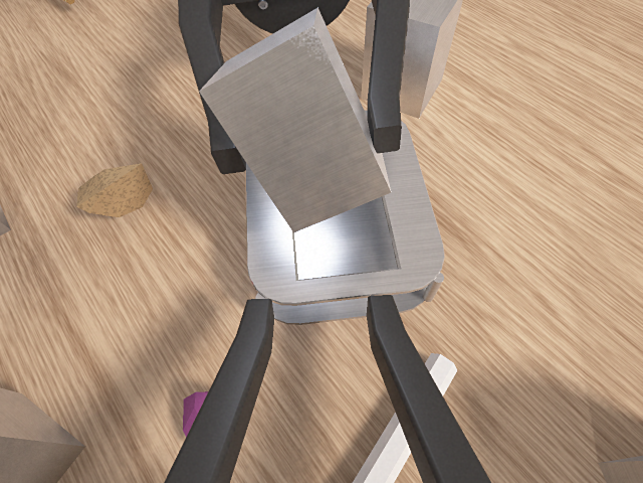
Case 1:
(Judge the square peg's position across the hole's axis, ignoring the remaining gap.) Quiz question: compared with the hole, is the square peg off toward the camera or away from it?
Away from it
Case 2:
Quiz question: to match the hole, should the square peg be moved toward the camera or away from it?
Toward it
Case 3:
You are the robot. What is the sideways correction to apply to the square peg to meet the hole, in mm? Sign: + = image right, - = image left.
+1.1 mm
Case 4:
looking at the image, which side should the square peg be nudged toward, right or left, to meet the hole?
right
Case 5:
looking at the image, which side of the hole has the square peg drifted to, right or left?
left
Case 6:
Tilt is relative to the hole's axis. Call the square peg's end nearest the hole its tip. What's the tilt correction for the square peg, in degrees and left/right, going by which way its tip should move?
26.3° left
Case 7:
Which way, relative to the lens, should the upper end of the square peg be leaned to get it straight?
Toward the lens
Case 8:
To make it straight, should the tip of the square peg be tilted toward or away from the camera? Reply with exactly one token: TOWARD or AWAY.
AWAY
